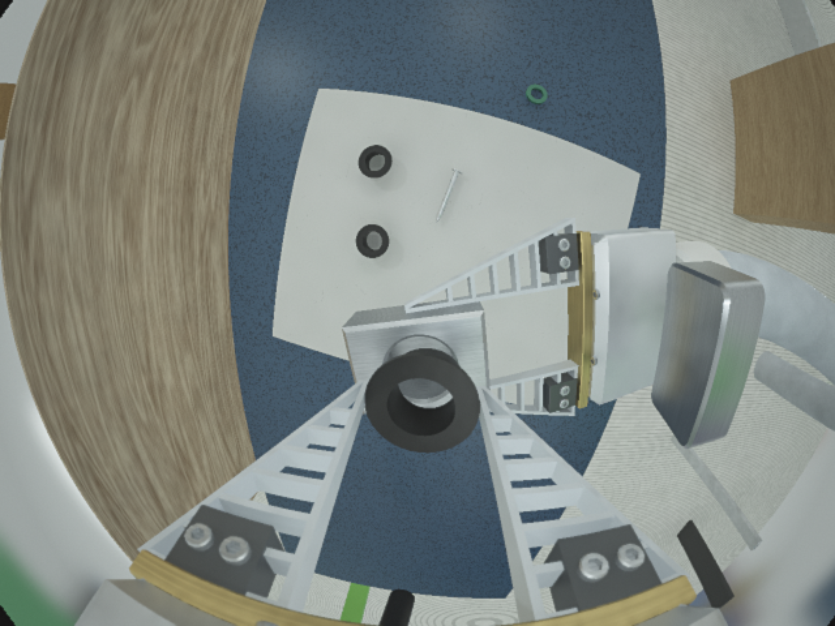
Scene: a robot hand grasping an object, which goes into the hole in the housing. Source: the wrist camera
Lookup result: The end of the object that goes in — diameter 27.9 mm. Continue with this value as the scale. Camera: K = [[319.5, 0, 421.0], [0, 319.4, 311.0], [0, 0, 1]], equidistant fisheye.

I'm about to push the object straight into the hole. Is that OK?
Not yet. Tilt the object's tail end 4° right, pivoting on its leading end. Shift the object 3.1 mm left and 1.5 mm farther from the camera. Then guide it straight in.
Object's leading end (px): (427, 382)
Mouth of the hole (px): (420, 370)
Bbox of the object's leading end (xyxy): [390, 347, 465, 413]
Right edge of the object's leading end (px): (464, 387)
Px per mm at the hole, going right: 2.5
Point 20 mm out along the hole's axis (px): (417, 396)
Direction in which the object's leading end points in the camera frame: [0.13, -0.27, 0.95]
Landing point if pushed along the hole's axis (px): (428, 368)
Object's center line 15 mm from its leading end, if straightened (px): (425, 404)
